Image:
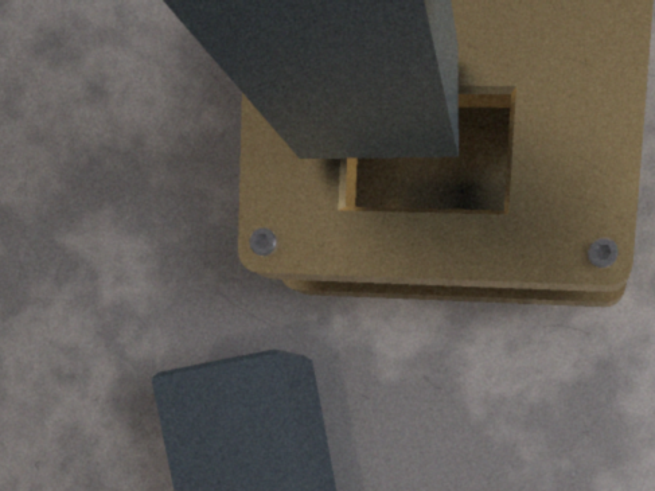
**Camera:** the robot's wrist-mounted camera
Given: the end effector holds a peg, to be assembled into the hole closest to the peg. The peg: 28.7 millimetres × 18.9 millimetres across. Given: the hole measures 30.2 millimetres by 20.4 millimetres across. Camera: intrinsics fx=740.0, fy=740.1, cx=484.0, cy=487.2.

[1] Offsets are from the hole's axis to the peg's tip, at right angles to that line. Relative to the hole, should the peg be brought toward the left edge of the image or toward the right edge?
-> It should be brought toward the right edge.

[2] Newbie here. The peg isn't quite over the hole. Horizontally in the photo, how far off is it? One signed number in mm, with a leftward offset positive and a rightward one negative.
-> +7.7 mm

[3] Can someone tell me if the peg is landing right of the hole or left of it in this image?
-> It's landing left of it.

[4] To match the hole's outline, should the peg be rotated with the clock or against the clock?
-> with

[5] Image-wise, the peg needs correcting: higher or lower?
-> Lower

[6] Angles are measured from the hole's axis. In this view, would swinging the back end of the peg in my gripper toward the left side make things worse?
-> No

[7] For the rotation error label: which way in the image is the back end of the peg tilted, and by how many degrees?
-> Right, 5°
